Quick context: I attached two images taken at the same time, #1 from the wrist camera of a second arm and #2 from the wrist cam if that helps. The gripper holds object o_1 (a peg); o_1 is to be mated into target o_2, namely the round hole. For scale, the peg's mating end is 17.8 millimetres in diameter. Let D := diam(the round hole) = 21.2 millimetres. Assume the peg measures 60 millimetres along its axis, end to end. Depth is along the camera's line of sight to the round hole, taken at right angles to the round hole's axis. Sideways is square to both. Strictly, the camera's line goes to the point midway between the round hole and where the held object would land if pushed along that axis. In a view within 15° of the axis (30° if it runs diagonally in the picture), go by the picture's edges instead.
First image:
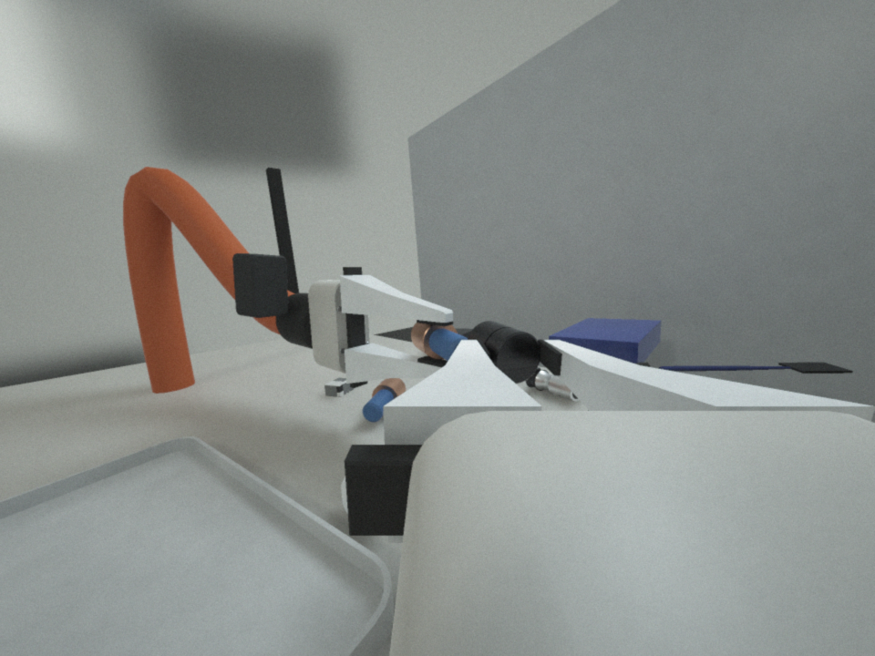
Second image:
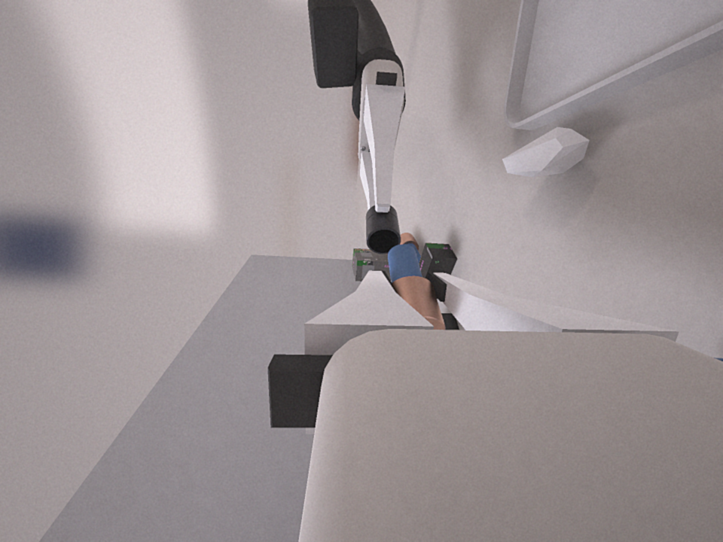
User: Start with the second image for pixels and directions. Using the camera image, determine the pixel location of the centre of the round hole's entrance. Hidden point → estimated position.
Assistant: (383, 241)
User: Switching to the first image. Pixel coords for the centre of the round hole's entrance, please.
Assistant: (487, 343)
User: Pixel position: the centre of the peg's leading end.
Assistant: (463, 352)
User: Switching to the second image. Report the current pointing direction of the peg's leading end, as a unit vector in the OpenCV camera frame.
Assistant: [-0.02, -0.70, 0.72]
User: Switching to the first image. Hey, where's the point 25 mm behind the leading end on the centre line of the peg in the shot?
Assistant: (446, 343)
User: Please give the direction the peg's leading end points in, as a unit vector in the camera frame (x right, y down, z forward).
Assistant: [0.37, 0.18, -0.91]
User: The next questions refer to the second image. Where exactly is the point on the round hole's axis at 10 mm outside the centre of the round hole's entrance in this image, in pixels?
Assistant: (384, 251)
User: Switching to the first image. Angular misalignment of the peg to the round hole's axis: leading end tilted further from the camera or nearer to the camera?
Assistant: further
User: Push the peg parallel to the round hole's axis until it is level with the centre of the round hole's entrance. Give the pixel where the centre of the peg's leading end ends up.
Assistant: (477, 361)
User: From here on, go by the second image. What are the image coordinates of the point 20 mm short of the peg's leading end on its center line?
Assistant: (405, 275)
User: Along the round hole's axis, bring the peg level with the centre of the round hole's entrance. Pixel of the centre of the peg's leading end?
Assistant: (398, 235)
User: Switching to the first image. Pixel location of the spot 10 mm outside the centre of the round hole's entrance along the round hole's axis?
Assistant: (478, 339)
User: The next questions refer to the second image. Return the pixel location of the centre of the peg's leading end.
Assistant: (401, 253)
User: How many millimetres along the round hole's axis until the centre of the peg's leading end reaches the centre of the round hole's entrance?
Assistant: 18 mm
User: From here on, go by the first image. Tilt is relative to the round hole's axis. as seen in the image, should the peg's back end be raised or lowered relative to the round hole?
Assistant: it should be raised.
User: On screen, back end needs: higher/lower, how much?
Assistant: Higher, 2°
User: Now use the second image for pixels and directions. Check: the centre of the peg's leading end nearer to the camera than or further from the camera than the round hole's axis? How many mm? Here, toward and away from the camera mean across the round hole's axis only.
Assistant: 3 mm nearer
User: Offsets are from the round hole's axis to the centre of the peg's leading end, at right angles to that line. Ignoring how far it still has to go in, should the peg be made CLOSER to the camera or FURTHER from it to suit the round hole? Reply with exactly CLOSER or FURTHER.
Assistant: FURTHER
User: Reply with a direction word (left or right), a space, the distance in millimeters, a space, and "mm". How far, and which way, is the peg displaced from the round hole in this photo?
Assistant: right 11 mm
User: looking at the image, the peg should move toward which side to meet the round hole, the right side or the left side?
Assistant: the left side
